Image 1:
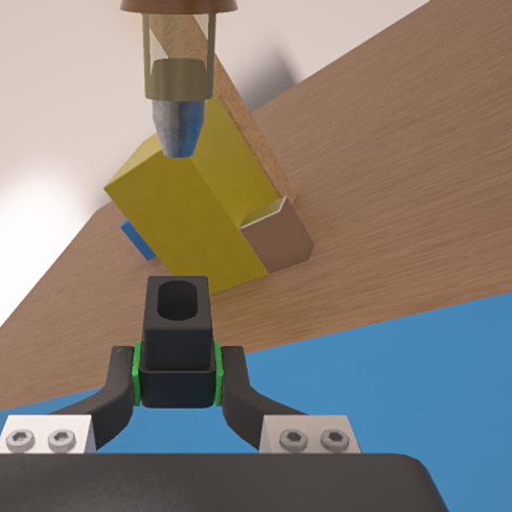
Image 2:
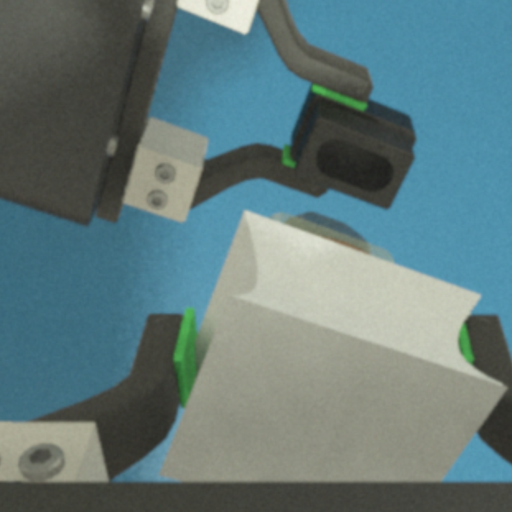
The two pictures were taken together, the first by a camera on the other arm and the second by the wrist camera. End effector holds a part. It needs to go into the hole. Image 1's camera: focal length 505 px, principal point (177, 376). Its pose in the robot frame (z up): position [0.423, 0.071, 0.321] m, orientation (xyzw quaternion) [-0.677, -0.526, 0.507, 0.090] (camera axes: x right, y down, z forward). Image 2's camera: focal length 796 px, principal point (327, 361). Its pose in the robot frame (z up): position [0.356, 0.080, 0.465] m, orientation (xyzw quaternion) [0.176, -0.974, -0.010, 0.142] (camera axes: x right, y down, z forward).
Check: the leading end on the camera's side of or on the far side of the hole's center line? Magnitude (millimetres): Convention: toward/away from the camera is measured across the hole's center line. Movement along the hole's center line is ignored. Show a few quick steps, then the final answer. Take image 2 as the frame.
Image 2: leading end at (325, 228), hole at (354, 166)
Image 1: leading end at (178, 148), hole at (177, 299)
Let g be the gap along the axis, d the offset away from image 2's camera, and s the offset to the right in image 2
s ≈ -7.6 mm
In image 2 it looks 12.0 mm out along the axis: 0.41 g + 0.91 d + 0.04 s = 12.0
In image 1 it looks 28.7 mm out along the axis: 0.87 g + 0.22 d + 0.45 s = 28.7
Solving: g = 37.8 mm, d = -3.5 mm
Answer: 3.5 mm to the camera's side
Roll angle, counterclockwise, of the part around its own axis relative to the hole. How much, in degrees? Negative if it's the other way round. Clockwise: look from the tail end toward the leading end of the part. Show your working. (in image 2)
Across its leading end, its midline runs from (298, 219) to (351, 238)
Matched to the hole, that would run from (298, 219) to (351, 238)
So it's rolled about 0°
Answer: 0
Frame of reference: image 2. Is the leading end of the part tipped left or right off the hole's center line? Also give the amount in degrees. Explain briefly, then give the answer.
Leading end at (325, 228)
50 mm back along its center line: (325, 379)
If it were straight, that would be at (329, 379)
The difference has a component of 3.5 px left
At about 6.31 px/mm, that's 3.5 / 6.31 = 0.6 mm
Its tail end leans asin(0.6 / 50) = 1° that way, so its leading end points right
Answer: 1° right
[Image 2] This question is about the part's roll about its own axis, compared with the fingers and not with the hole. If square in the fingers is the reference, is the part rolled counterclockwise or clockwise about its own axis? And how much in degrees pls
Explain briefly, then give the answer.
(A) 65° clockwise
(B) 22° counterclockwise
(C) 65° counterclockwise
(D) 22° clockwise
Across its leading end, its midline runs from (298, 219) to (351, 238)
Square in the fingers, that would run from (296, 228) to (353, 229)
So it's rolled about 22° clockwise
Answer: D
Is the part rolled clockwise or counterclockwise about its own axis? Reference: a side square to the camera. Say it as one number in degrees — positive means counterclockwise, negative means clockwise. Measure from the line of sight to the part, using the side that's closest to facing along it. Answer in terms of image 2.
-22
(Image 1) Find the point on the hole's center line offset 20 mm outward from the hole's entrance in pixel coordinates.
(177, 222)
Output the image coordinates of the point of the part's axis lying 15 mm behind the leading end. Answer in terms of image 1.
(178, 57)
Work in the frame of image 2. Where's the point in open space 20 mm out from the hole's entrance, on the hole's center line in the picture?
(358, 202)
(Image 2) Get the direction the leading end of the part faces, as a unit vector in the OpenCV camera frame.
[0.00, -0.61, 0.79]
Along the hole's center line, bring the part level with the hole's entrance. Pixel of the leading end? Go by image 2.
(323, 155)
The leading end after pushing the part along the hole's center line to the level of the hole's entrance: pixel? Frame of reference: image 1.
(178, 316)
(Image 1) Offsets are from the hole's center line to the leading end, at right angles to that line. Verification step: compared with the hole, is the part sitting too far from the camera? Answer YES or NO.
NO
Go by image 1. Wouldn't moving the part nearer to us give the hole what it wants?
No
